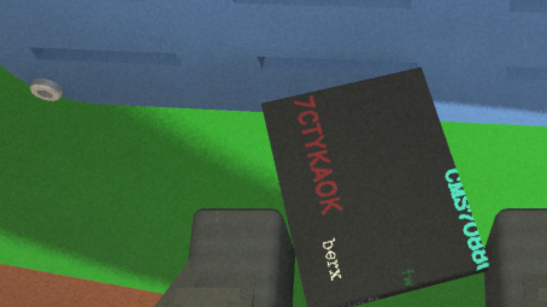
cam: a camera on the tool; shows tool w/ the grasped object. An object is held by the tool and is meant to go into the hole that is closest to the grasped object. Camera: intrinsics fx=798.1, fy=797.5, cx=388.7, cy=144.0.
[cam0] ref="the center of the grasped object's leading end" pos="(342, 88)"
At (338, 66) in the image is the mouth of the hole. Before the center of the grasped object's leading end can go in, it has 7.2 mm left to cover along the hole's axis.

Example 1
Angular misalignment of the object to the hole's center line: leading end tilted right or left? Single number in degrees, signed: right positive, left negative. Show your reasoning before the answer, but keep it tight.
Leading end at (342, 88)
30 mm back along its center line: (396, 277)
If it were straight, that would be at (310, 284)
The difference has a component of 83.7 px right
At about 7.7 px/mm, that's 83.7 / 7.7 = 10.9 mm
Its back end leans asin(10.9 / 30) = 21° that way, so its leading end points left
So: -21

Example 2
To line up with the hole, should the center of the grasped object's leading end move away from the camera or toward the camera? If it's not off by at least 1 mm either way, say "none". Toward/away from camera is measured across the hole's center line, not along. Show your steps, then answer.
Leading end at (342, 88), hole at (338, 66)
Gap along the axis ≈ 7.2 mm
Pushed straight in, it lands at (348, 47)
Its miss has a component of 20.1 px toward the camera
Scale that way ≈ 3.55 px/mm
Offset = 20.1 / 3.55 = 5.7 mm
So: away

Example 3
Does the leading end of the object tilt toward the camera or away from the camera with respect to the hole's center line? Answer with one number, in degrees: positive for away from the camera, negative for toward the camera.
4

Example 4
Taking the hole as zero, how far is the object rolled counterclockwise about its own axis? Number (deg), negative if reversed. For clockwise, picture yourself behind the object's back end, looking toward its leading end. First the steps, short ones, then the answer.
Across its leading end, its midline runs from (261, 106) to (420, 70)
Matched to the hole, that would run from (263, 110) to (420, 65)
So it's rolled about 6° clockwise
So: -6

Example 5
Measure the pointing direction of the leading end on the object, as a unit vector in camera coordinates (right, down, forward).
[-0.26, -0.85, 0.45]

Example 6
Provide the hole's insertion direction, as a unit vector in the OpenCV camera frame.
[0.11, -0.88, 0.46]

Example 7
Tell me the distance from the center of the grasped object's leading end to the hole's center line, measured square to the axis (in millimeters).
5.8 mm
